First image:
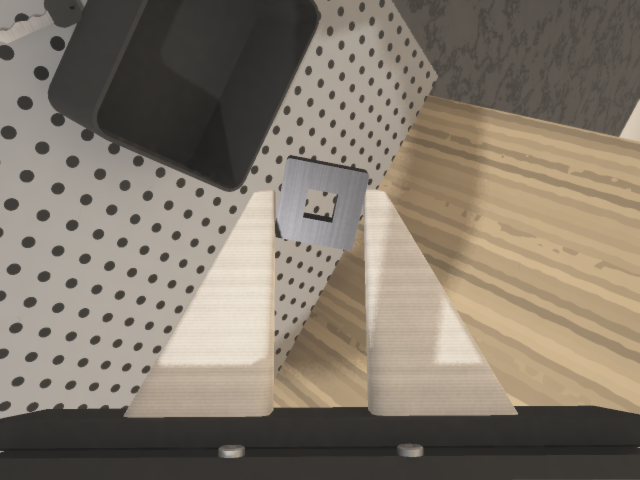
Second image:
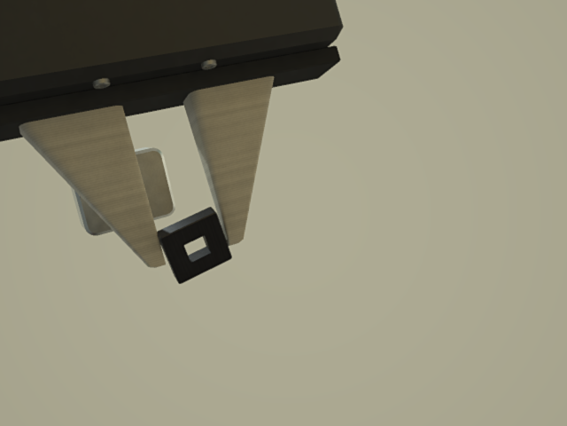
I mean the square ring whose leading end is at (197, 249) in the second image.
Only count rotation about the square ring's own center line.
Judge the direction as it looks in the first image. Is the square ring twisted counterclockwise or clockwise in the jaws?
clockwise
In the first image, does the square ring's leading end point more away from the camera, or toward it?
away
